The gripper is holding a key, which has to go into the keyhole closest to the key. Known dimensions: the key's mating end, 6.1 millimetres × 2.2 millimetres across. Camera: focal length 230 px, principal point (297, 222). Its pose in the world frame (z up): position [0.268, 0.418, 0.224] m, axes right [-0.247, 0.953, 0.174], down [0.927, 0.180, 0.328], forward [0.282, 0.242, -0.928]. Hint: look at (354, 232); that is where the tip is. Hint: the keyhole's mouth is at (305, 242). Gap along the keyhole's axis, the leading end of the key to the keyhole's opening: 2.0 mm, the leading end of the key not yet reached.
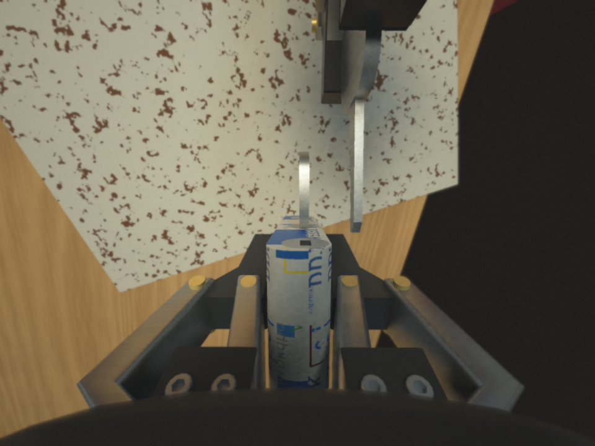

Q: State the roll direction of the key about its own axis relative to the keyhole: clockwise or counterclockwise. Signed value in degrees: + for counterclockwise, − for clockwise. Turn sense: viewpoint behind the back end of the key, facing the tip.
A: 0
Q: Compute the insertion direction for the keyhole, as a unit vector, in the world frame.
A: [0.96, 0.21, 0.21]
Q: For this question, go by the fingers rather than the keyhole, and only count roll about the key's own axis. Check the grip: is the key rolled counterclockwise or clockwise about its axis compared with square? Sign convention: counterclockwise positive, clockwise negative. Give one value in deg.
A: 0
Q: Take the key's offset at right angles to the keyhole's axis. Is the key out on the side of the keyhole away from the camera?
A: Yes
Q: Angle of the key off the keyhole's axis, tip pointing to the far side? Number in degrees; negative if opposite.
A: -2
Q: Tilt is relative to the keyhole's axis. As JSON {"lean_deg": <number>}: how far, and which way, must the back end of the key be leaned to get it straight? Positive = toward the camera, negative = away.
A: {"lean_deg": 2}
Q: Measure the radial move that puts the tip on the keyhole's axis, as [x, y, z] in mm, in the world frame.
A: [2.7, -13.9, 1.7]
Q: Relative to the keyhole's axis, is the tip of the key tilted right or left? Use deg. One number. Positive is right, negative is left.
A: +1
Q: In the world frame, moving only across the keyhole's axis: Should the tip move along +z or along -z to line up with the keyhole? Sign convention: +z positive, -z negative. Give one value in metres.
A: +0.002
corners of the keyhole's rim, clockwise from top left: (299, 240), (310, 240), (311, 245), (299, 245)
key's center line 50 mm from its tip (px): (357, 37)
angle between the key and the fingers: 3°
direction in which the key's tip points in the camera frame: [0.01, 1.00, 0.09]
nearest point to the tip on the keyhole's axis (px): (305, 235)
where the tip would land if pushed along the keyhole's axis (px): (354, 239)
